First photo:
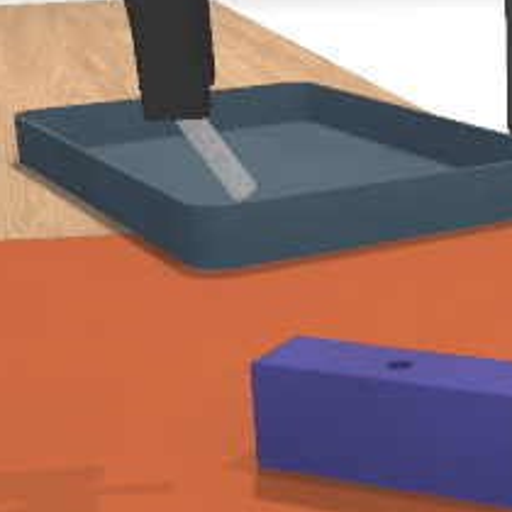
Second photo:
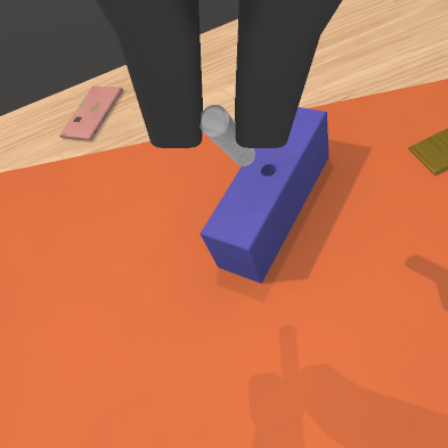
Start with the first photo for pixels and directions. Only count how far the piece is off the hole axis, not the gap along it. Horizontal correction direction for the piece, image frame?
right
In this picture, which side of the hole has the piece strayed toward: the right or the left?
It has strayed toward the left.
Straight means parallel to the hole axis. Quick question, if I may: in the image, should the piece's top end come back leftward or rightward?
It should come back 33° rightward.
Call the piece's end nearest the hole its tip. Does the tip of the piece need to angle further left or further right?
Further left
